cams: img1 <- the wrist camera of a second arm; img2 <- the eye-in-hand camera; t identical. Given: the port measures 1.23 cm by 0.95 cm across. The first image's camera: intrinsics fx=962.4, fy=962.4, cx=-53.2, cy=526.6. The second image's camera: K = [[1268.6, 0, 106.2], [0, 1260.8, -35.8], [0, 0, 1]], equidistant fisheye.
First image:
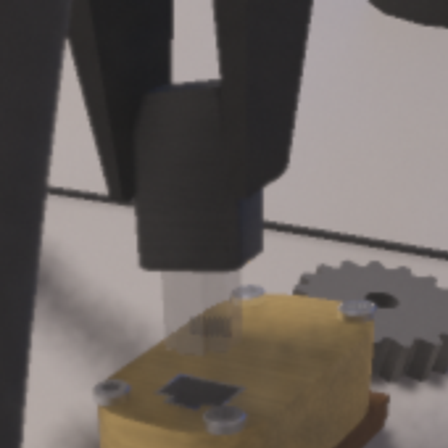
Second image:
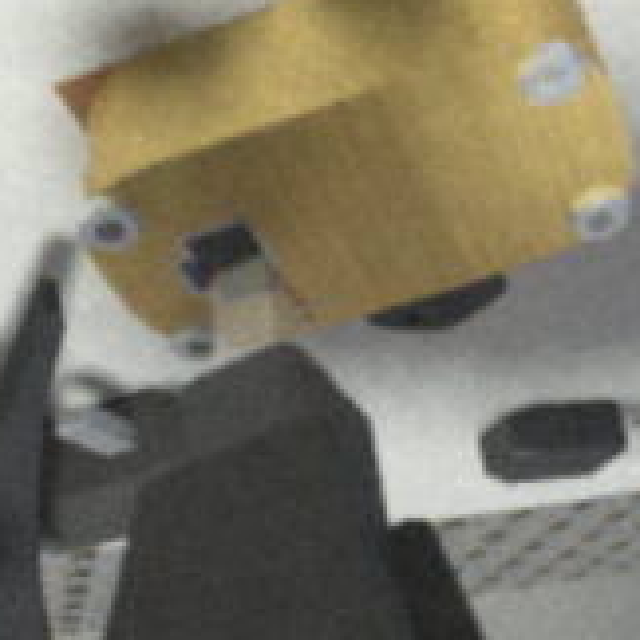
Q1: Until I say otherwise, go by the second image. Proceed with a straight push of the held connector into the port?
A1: No. Swing the held connector's tail end 4 deg away from the camera, pivoting on its leading end. Twist it 8 deg clockwise, as seen from its tail end. Move the held connector 3.1 mm left and 2.7 mm away from the camera. Then slide it straight in.
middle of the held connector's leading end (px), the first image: (203, 345)
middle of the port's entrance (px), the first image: (199, 390)
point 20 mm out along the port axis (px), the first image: (197, 283)
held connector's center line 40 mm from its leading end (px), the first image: (194, 104)
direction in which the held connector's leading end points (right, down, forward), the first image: [0.16, 0.86, 0.48]
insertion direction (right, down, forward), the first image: [0.17, 0.82, 0.55]
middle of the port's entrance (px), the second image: (235, 263)
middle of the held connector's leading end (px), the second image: (266, 295)
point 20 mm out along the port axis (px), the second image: (242, 412)
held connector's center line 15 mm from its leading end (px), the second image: (278, 405)
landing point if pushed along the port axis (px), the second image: (263, 246)
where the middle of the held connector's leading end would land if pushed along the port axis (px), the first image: (204, 380)
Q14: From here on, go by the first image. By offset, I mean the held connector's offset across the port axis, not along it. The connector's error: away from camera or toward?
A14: Away from the camera.
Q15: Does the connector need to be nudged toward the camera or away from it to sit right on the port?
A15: Toward it
